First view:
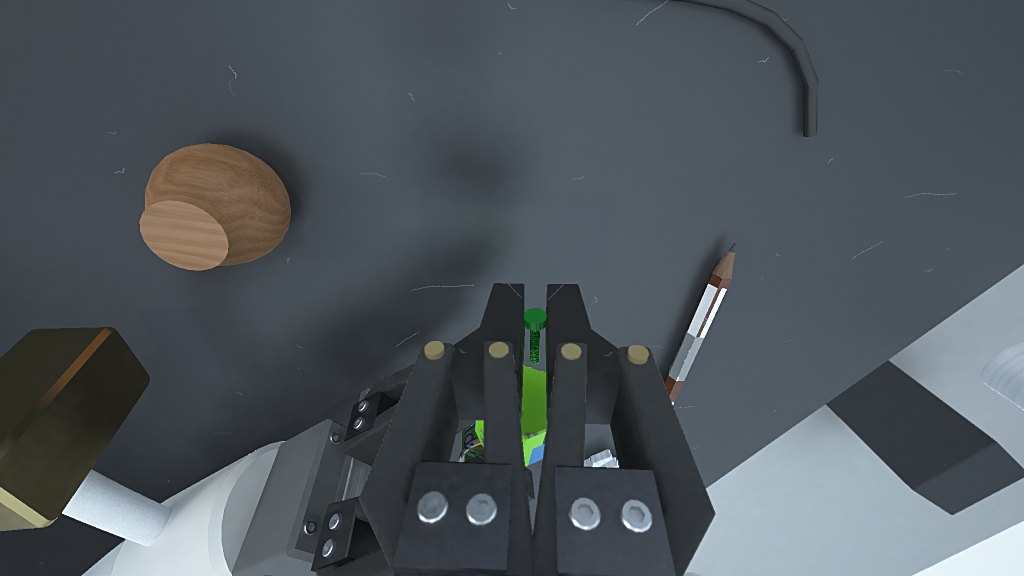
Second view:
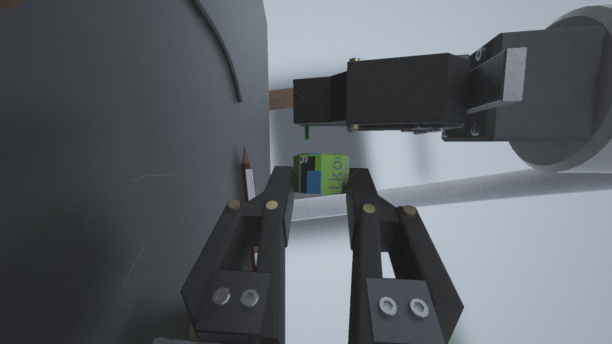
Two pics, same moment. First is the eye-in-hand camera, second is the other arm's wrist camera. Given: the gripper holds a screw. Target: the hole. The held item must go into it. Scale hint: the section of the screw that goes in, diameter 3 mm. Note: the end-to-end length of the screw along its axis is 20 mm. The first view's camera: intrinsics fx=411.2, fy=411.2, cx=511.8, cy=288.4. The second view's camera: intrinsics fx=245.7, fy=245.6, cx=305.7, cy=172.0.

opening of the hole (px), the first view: (519, 411)
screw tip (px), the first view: (534, 361)
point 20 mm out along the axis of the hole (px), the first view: (527, 370)
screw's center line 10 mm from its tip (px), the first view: (534, 339)
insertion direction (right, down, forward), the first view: [-0.11, 0.76, 0.64]
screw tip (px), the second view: (307, 139)
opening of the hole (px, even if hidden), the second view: (331, 155)
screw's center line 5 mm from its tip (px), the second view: (306, 130)
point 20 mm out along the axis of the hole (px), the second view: (332, 116)
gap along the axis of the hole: 9 mm
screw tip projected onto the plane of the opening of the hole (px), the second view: (306, 155)
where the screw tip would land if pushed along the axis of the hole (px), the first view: (530, 377)

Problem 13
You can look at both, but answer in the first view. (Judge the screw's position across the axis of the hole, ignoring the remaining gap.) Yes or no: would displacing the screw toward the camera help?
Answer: Yes

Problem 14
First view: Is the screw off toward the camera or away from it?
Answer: away

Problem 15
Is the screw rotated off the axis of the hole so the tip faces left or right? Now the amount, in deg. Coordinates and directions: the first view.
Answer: right, 8 deg

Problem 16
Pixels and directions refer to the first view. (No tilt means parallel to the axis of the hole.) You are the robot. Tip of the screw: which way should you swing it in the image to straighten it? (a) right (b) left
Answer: b

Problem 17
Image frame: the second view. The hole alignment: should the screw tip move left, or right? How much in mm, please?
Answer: right, 13 mm

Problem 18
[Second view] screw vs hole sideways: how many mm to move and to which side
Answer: 13 mm, right
